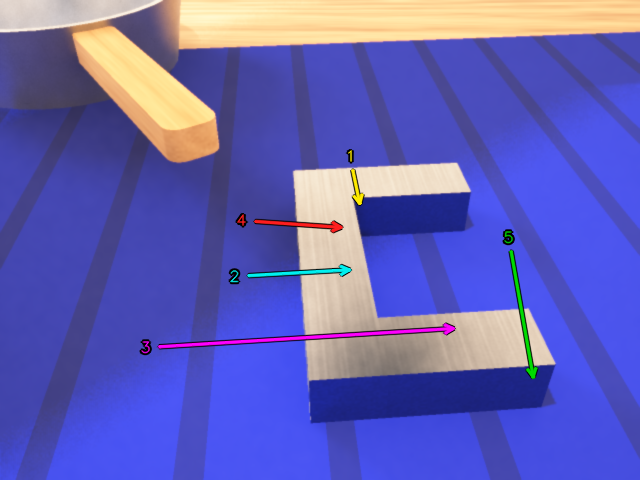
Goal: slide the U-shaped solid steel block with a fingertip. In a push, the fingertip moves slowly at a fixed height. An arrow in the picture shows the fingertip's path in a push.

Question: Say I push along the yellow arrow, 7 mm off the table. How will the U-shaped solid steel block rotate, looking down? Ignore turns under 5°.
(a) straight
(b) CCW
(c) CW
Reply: a

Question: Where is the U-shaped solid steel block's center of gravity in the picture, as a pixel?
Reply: (375, 270)
